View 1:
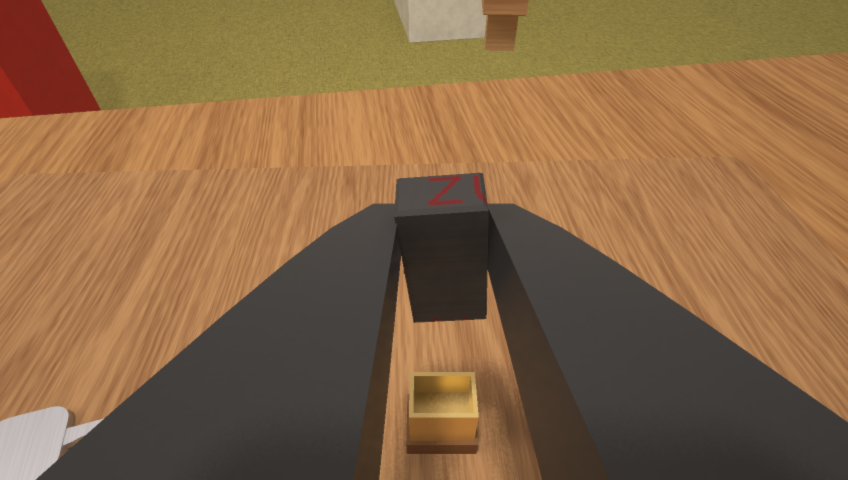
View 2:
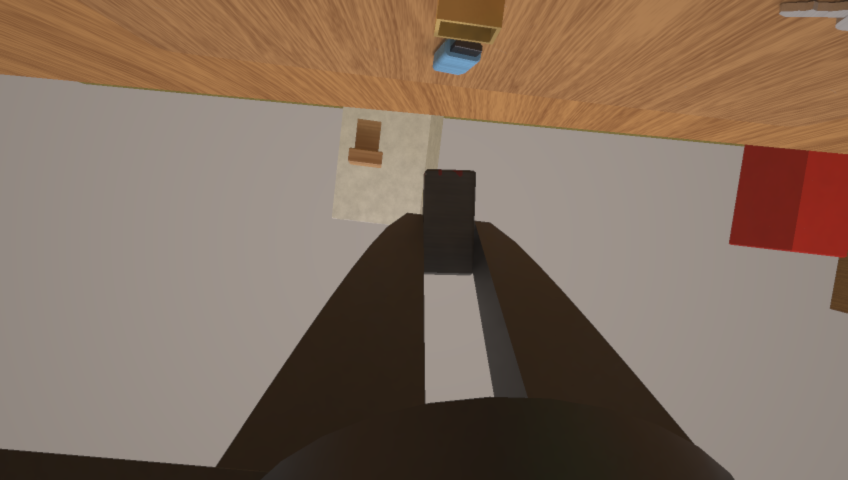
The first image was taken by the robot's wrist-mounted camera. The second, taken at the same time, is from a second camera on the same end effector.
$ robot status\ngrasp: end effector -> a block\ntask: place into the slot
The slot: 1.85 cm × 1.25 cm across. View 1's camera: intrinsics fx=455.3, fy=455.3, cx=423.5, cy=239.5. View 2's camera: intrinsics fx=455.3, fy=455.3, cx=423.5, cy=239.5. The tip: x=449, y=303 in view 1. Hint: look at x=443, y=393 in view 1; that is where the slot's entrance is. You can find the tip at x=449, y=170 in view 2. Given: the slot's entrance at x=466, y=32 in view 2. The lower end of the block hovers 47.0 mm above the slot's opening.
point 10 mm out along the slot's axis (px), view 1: x=443, y=378
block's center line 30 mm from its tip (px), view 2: x=446, y=257
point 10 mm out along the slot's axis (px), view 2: x=462, y=62
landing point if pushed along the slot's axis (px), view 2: x=466, y=31
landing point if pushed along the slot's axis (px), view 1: x=443, y=395

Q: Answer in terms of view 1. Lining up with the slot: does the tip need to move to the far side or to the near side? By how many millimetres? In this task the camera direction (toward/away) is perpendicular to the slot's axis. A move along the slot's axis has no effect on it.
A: 0 mm

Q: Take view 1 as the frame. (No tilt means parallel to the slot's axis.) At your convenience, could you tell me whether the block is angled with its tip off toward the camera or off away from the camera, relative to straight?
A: Away

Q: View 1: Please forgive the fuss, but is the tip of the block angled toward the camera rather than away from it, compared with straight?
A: No

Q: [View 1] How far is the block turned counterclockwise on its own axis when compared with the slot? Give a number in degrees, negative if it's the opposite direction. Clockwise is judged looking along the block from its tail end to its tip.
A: 0

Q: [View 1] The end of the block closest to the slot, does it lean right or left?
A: It leans right.

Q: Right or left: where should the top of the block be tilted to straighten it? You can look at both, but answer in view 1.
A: right

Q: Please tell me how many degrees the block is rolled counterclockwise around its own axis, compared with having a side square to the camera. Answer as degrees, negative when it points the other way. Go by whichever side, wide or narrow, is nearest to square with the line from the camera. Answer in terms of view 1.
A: -2
